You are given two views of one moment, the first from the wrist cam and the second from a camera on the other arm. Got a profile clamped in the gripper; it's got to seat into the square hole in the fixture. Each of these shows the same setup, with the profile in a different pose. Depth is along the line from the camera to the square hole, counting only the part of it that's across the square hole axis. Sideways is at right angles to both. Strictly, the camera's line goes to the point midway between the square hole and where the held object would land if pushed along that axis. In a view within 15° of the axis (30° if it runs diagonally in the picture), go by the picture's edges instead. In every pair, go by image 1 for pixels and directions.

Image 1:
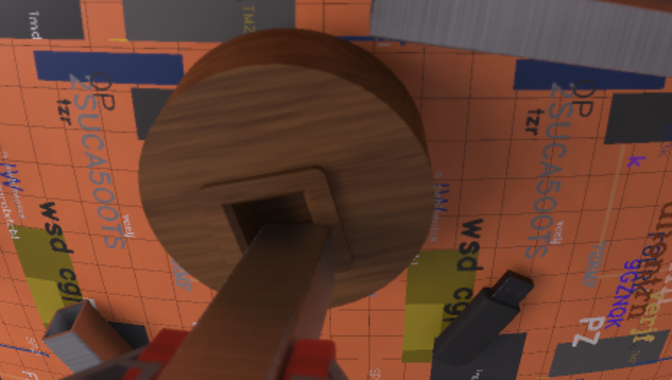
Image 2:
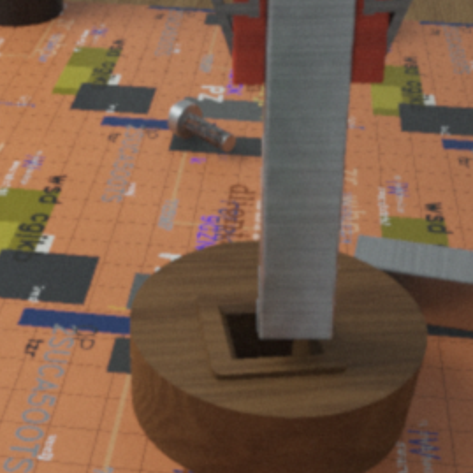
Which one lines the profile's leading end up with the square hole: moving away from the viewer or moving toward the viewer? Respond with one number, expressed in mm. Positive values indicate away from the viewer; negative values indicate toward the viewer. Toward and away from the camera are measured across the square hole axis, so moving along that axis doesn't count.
-3.6
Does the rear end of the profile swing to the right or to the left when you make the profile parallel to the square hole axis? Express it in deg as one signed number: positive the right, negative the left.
+7
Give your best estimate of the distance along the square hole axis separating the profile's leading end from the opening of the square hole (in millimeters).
4.9 mm

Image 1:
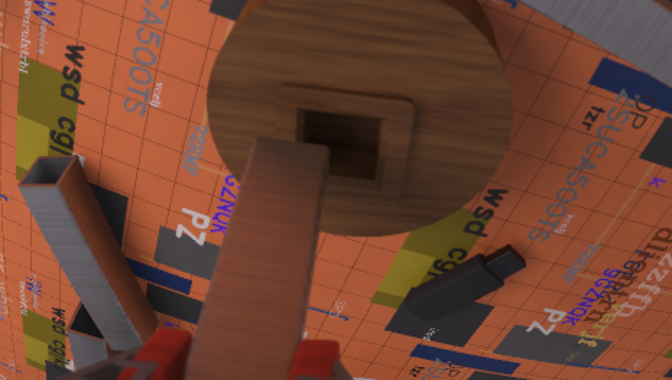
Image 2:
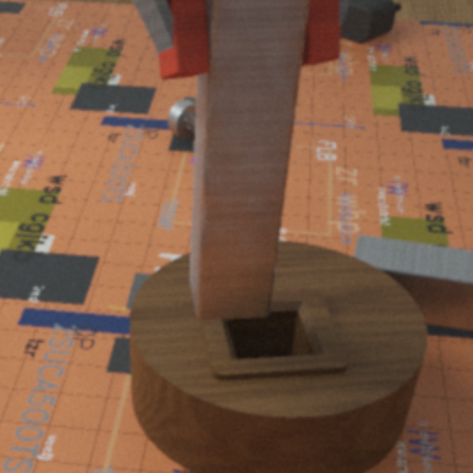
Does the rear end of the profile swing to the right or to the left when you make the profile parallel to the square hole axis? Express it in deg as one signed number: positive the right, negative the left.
0
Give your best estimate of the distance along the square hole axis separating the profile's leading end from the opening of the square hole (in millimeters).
11.8 mm

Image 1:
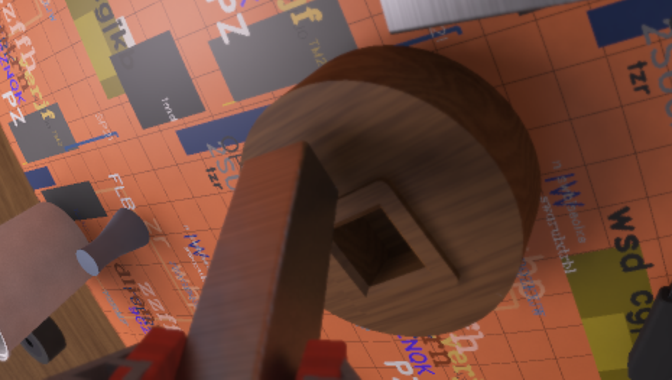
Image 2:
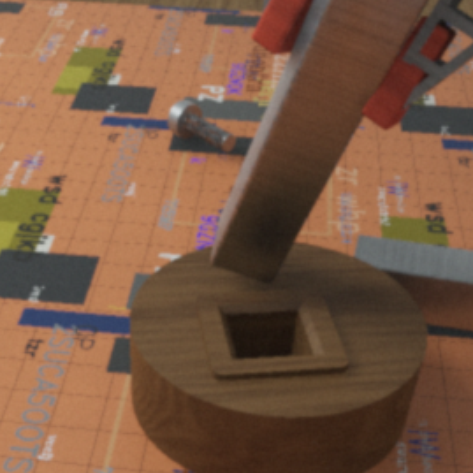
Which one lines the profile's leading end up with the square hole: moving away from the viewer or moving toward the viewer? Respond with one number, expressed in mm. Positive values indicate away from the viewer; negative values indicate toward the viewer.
+8.7
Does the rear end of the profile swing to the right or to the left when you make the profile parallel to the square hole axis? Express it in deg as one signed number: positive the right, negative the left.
-21
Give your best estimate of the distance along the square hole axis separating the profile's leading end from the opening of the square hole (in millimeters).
6.1 mm
